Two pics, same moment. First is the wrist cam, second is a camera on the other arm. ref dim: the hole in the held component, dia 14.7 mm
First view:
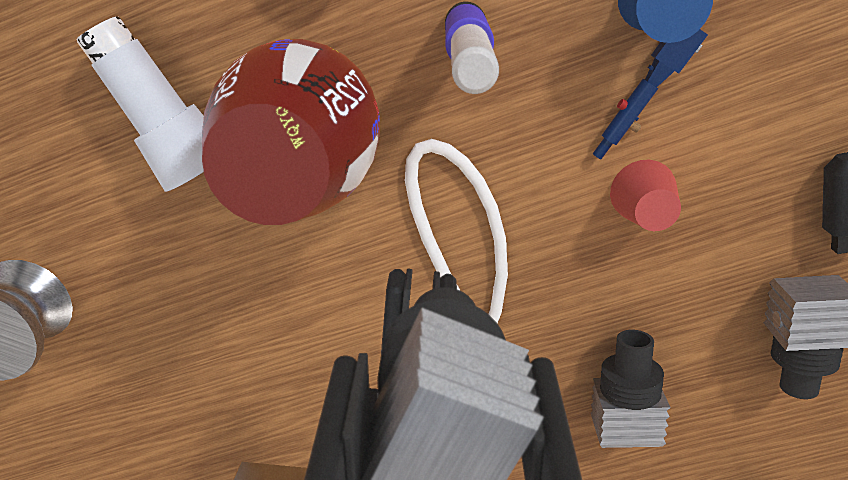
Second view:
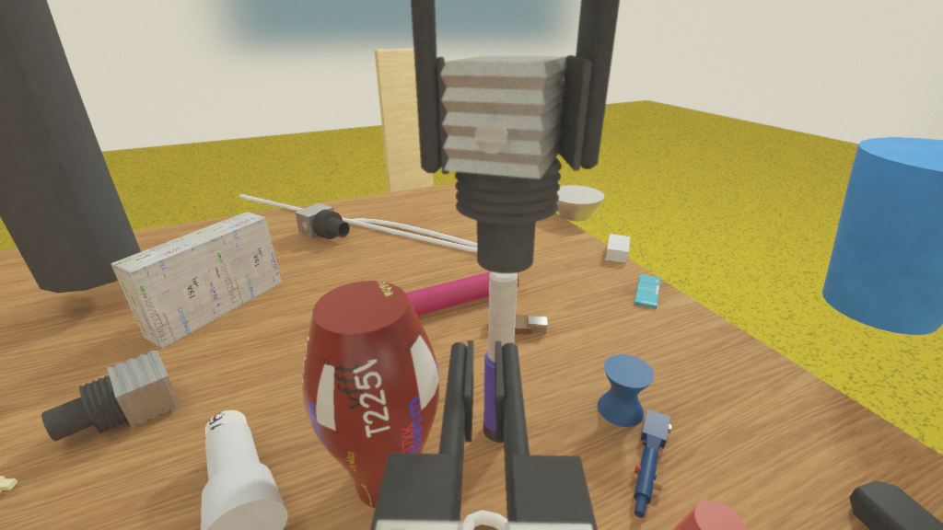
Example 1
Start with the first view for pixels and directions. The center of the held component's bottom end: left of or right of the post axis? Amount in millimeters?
Left, 12.9 mm

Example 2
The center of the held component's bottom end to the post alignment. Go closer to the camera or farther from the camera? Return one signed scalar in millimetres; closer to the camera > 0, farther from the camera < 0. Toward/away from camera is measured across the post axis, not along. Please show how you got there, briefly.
The first view: leading end at (444, 316), post at (475, 71)
The second view: leading end at (505, 260), post at (503, 272)
Let g be the gap along the axis, d the offset away from the first view's camera, and s the offset to the right in the first view
s ≈ -12.9 mm
In the first view it looks 62.0 mm out along the axis: 0.19 g + 0.97 d + 0.16 s = 62.0
In the second view it looks 3.7 mm out along the axis: 0.87 g - 0.49 d + 0.11 s = 3.7
Solving: g = 38.8 mm, d = 58.4 mm
Answer: 58.4

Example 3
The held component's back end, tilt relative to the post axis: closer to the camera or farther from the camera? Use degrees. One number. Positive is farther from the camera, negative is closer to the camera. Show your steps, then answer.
If it were straight, the held component would be seen about 31° from end-on
It's seen about 29° from end-on
Its back end leans 31 - 29 = 2° closer to the camera, so its leading end points farther from the camera
Answer: -2
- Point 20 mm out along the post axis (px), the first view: (478, 86)
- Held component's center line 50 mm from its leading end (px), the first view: (444, 435)
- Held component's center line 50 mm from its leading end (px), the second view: (509, 98)
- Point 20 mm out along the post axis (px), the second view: (504, 234)
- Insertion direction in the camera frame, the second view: [0.00, 0.87, 0.49]
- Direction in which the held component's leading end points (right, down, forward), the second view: [0.01, 0.89, 0.46]
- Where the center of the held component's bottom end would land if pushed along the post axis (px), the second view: (501, 353)
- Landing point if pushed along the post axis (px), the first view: (444, 254)
